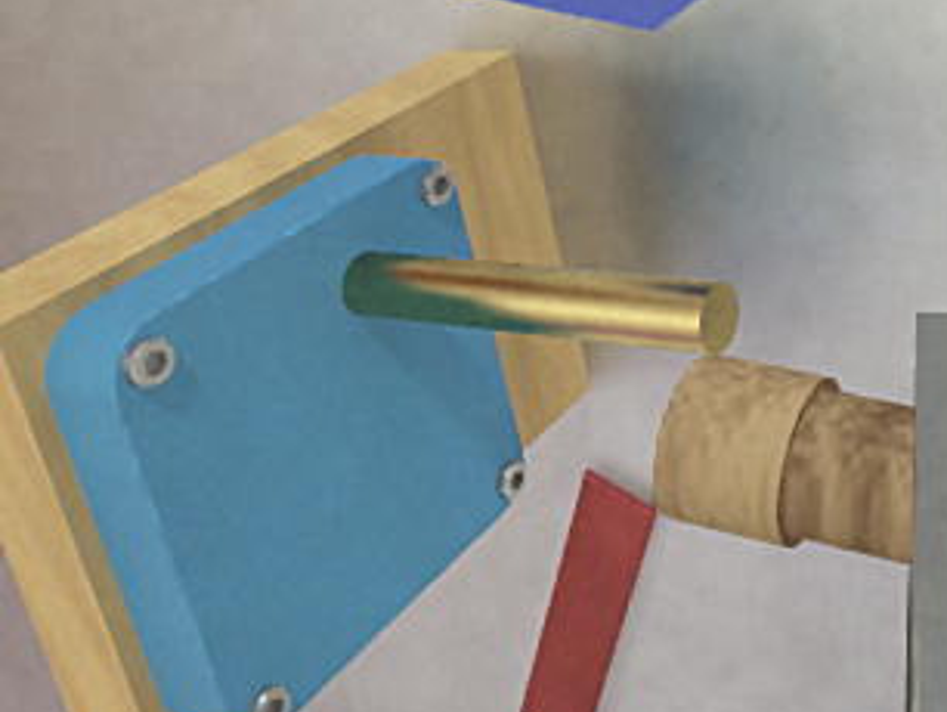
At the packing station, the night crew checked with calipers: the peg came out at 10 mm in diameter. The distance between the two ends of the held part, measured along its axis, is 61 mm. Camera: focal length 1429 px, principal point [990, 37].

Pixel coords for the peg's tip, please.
[719, 318]
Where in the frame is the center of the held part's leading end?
[691, 434]
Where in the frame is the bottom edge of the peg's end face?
[714, 354]
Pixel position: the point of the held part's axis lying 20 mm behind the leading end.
[879, 477]
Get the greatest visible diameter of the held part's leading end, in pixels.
172 px
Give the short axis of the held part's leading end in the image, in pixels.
64 px
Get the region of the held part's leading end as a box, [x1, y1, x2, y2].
[651, 352, 728, 518]
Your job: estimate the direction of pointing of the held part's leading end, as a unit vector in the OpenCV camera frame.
[-0.96, -0.14, 0.25]
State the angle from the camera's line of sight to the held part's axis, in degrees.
67 deg
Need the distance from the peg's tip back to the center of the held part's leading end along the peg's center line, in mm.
27 mm
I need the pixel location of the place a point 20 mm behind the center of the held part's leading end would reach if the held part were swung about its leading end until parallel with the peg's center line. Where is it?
[871, 458]
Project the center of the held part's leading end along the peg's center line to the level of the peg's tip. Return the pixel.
[476, 405]
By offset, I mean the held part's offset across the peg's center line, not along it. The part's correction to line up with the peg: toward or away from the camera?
Away
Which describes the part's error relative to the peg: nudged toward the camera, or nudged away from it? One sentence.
It's nudged toward the camera.
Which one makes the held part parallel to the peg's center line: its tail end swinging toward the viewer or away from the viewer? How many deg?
Toward, 9 deg
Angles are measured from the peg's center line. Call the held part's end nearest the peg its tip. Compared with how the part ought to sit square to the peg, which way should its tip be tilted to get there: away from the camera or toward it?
Away from the camera
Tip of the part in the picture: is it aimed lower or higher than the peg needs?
higher
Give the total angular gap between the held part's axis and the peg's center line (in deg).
10 deg
